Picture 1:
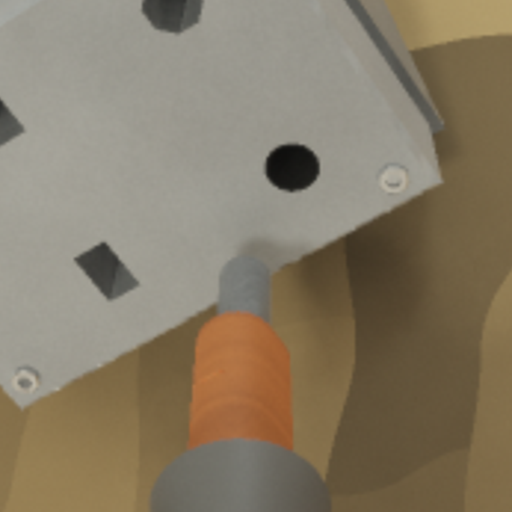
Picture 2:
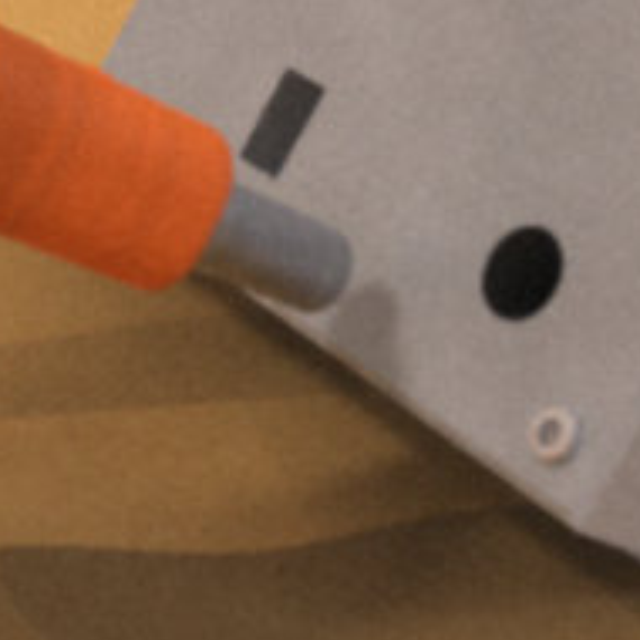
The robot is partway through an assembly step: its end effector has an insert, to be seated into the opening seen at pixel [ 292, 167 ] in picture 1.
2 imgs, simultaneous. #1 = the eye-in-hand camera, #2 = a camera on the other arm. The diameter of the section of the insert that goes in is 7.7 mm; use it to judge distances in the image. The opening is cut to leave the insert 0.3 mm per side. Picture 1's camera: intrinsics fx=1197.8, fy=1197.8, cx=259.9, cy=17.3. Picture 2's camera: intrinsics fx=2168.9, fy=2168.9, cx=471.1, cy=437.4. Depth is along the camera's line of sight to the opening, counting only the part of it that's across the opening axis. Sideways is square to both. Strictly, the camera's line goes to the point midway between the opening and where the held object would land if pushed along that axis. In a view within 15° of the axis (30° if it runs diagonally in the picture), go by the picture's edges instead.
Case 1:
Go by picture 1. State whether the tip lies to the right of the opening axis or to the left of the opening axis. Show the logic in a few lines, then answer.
Tip at (245, 276), opening at (292, 167)
Gap along the axis ≈ 6.8 mm
Pushed straight in, it lands at (246, 250)
Its miss has a component of 43.7 px to the left
Scale that way ≈ 6.57 px/mm
Offset = 43.7 / 6.57 = 6.7 mm
So: Left

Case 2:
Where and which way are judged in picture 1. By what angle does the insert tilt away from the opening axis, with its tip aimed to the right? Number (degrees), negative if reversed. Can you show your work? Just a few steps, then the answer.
Tip at (245, 276)
30 mm back along its center line: (242, 415)
If it were straight, that would be at (237, 415)
The difference has a component of 4.9 px to the right
At about 7.91 px/mm, that's 4.9 / 7.91 = 0.6 mm
Its tail end leans asin(0.6 / 30) = 1° that way, so its tip points to the left
So: -1

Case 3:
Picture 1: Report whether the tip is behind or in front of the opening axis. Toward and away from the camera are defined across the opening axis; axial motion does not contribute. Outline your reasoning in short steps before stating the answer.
Picture 1: tip at (245, 276), opening at (292, 167)
Picture 2: tip at (319, 270), opening at (522, 273)
Let g be the gap along the axis, d the offset away from picture 1's camera, and s the offset to the right in picture 1
s ≈ -6.6 mm
In picture 1 it looks 16.0 mm out along the axis: 0.5 g + 0.87 d + 0.03 s = 16.0
In picture 2 it looks 7.5 mm across the axis (down is positive): 0.78 d + 0.62 s = 7.5
Solving: g = 6.5 mm, d = 14.9 mm
So: Behind
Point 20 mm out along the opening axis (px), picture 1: (292, 242)
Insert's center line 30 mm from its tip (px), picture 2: (55, 156)
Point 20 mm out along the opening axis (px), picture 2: (367, 194)
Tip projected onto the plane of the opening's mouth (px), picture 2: (370, 293)
